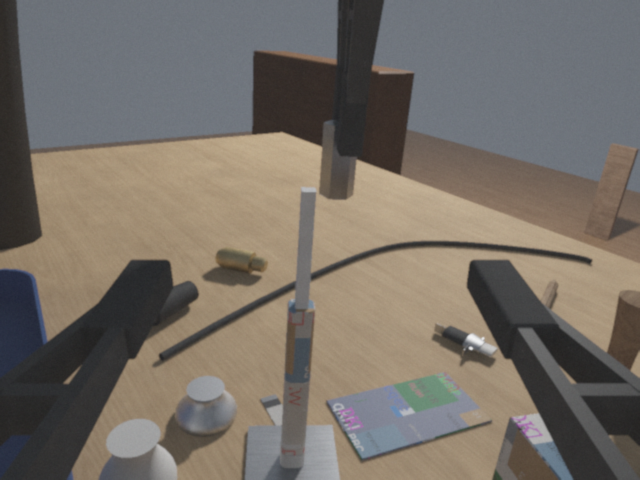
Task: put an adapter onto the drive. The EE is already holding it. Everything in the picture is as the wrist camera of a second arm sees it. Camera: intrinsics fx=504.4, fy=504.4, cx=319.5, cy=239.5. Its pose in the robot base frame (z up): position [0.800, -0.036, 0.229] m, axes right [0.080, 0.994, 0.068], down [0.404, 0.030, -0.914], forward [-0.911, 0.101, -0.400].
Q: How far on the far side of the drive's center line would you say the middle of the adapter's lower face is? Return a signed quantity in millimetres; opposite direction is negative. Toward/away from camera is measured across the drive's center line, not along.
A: -9.9
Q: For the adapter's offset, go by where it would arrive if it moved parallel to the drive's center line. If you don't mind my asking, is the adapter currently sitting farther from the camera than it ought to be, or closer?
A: closer
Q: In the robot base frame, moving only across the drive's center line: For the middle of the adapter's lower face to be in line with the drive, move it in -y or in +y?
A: -y
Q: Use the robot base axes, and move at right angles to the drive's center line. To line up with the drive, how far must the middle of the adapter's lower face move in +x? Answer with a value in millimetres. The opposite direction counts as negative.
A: -11.1
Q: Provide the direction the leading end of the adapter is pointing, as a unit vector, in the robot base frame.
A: [0.00, 0.00, -1.00]
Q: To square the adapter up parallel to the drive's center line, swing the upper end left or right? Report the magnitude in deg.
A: 0°
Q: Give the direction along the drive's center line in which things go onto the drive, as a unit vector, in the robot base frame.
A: [0.00, 0.00, -1.00]
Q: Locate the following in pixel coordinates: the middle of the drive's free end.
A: x=308, y=189
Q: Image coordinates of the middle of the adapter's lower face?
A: x=335, y=195
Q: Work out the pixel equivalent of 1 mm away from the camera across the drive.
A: 0.7
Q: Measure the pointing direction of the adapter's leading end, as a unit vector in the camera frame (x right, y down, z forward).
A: [-0.07, 0.91, 0.40]
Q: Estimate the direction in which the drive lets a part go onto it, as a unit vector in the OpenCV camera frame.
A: [-0.07, 0.91, 0.40]
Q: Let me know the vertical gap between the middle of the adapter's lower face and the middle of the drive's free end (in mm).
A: 1.7 mm
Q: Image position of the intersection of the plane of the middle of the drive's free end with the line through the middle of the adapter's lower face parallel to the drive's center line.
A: x=335, y=199
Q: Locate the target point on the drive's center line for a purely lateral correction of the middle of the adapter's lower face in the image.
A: x=308, y=185
